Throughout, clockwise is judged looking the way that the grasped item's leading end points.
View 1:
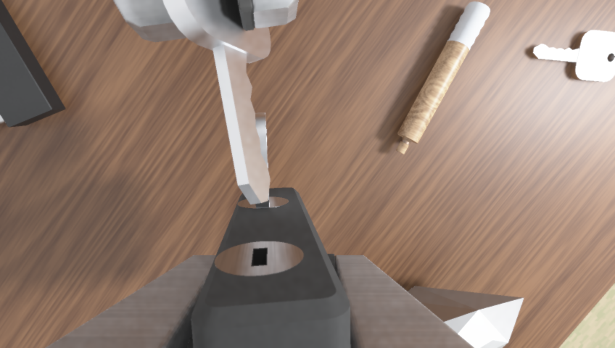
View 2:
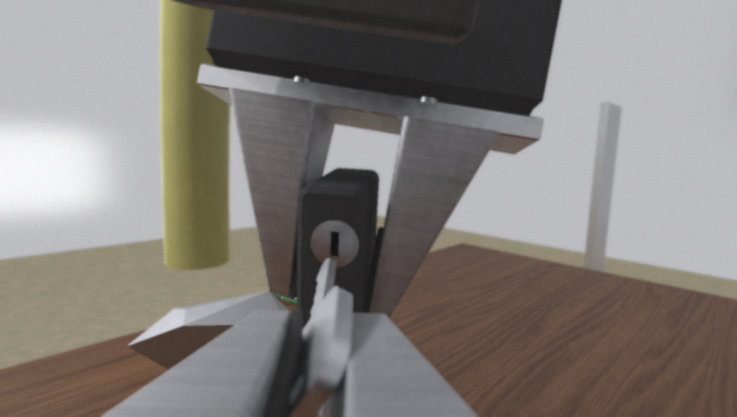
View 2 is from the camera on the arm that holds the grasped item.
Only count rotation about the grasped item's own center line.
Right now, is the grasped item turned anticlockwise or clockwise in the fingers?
clockwise
